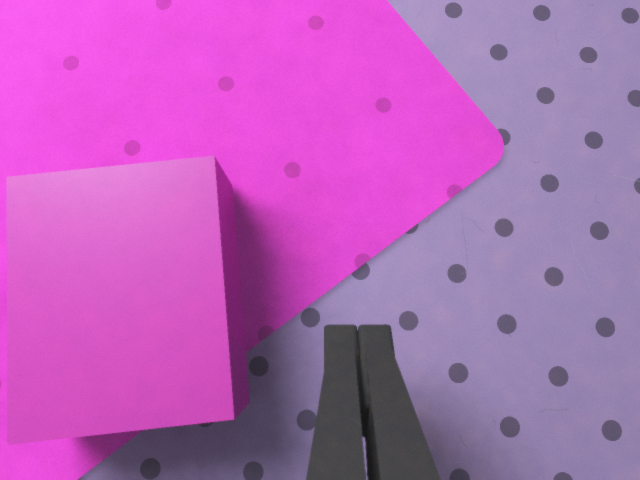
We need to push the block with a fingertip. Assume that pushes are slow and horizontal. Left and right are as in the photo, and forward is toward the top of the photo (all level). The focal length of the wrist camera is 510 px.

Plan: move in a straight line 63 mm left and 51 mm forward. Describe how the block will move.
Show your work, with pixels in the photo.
The push goes from (356, 340) to (134, 161).
In the photo, it goes mostly left.
The center of mass is at (135, 296). Projected to the push's height, it's at (121, 294).
The push's line passes above the center of mass.
Pushing left, above the center of mass, turns it counterclockwise.
Answer: It slides, and turns counterclockwise by about 25° (seen from above).
